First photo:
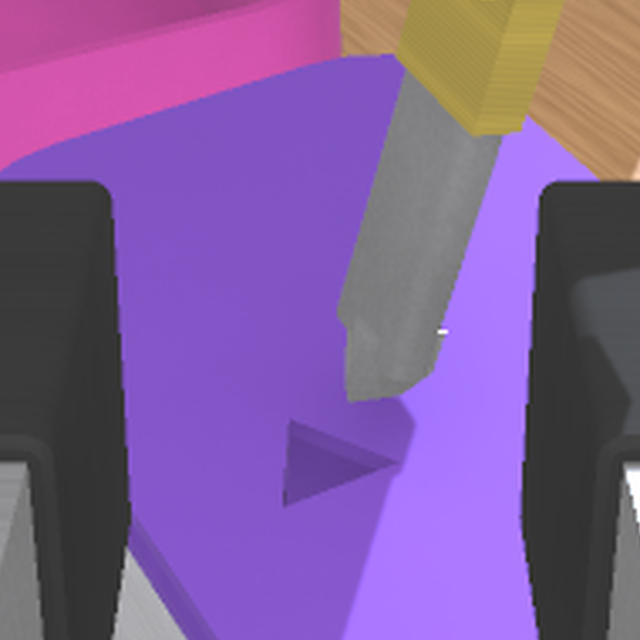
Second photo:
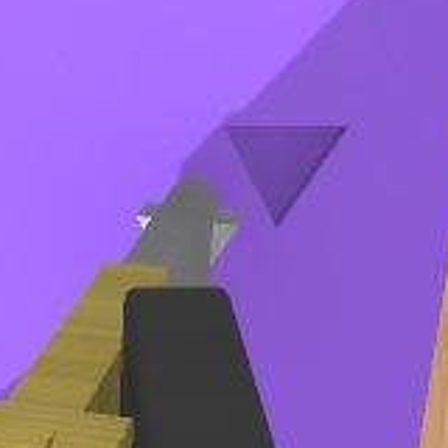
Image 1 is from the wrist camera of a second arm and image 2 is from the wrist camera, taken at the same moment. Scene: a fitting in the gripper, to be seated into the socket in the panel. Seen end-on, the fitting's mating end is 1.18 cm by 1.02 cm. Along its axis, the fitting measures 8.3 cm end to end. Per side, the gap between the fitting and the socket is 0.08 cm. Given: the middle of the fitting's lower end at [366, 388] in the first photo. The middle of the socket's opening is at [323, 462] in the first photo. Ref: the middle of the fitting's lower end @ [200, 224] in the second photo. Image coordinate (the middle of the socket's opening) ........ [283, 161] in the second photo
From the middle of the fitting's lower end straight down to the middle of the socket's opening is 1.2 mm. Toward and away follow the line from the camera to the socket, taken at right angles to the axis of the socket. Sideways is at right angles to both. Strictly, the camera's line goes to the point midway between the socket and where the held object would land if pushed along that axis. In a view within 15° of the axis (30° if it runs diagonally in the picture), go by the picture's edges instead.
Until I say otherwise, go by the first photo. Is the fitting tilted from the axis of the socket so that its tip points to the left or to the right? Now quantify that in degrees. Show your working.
Tip at [366, 388]
30 mm back along its center line: [435, 163]
If it were straight, that would be at [360, 170]
The difference has a component of 76.3 px to the right
At about 9.52 px/mm, that's 76.3 / 9.52 = 8.0 mm
Its rear end leans asin(8.0 / 30) = 15° that way, so its tip points to the left
So: 15° left

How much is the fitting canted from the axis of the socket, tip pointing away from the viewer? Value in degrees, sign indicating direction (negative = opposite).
-5

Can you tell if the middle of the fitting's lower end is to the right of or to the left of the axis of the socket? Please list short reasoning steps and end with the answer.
Tip at [366, 388], socket at [323, 462]
Gap along the axis ≈ 1.2 mm
Pushed straight in, it lands at [366, 396]
Its miss has a component of 45.6 px to the right
Scale that way ≈ 8.85 px/mm
Offset = 45.6 / 8.85 = 5.2 mm
So: right

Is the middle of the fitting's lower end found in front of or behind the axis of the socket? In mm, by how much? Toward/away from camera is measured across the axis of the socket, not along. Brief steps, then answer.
The first photo: tip at [366, 388], socket at [323, 462]
The second photo: tip at [200, 224], socket at [283, 161]
Let g be the gap along the axis, d the offset away from the first photo's camera, and s the offset to the right in the first photo
s ≈ 5.2 mm
In the first photo it looks 8.2 mm out along the axis: 0.73 g + 0.68 d - 0.01 s = 8.2
In the second photo it looks -11.9 mm across the axis (right is positive): -0.83 d - 0.56 s = -11.9
Solving: g = 1.2 mm, d = 10.8 mm
So: 10.8 mm behind
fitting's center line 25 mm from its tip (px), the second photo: [159, 295]
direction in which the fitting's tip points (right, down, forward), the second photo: [0.27, -0.45, 0.85]
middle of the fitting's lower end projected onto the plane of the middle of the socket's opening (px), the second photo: [199, 220]

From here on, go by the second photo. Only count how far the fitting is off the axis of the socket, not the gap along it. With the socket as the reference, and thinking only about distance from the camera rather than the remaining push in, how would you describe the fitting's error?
Further from the camera than the target
